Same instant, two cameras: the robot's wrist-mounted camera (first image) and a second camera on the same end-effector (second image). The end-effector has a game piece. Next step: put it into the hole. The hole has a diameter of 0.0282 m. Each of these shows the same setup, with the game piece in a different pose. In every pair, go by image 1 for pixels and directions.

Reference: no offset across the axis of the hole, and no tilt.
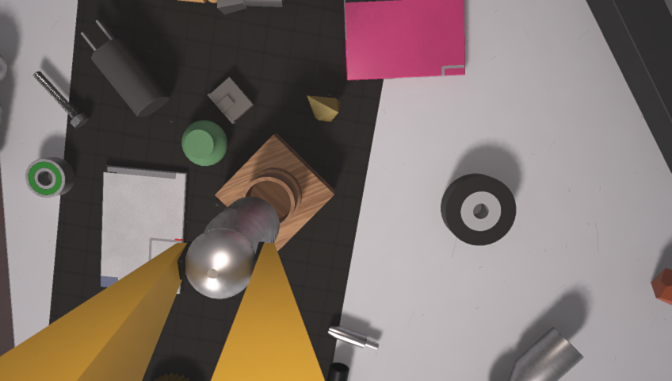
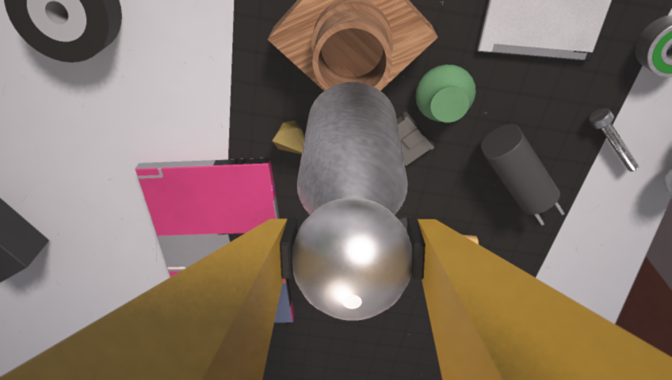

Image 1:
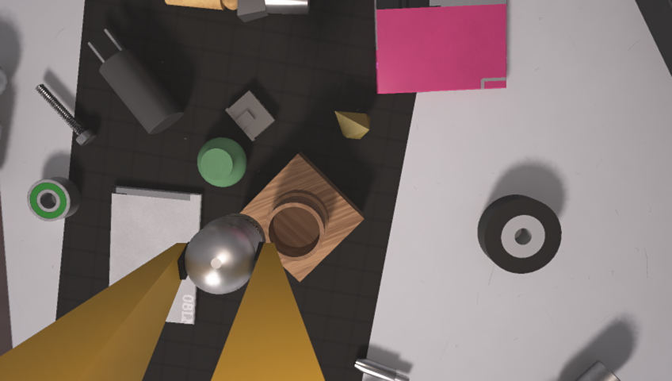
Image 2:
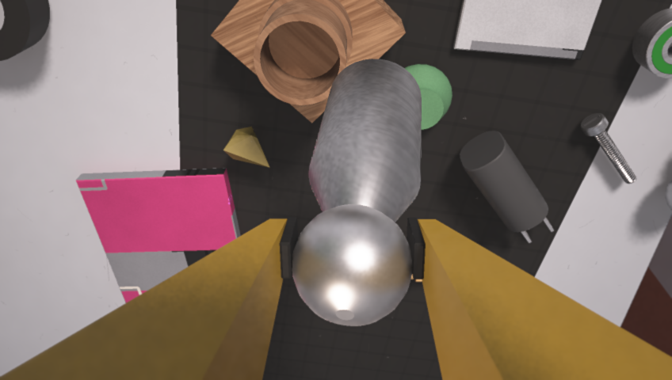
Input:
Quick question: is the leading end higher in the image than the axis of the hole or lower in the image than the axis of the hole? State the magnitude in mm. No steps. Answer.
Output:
higher, 2.1 mm

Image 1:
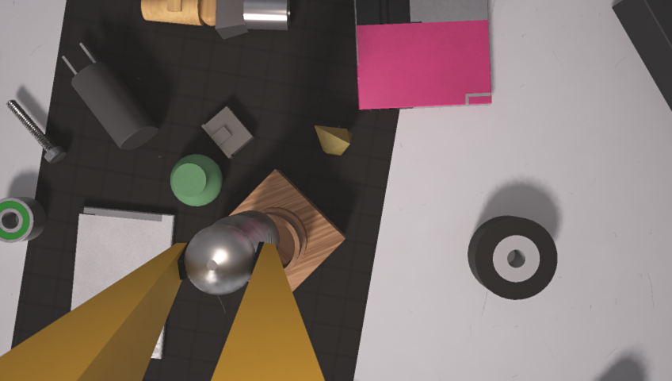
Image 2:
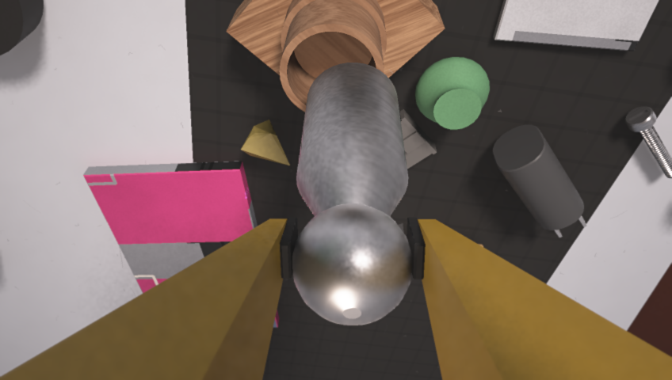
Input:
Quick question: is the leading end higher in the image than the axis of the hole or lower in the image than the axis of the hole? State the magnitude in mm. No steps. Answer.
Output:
higher, 5.1 mm
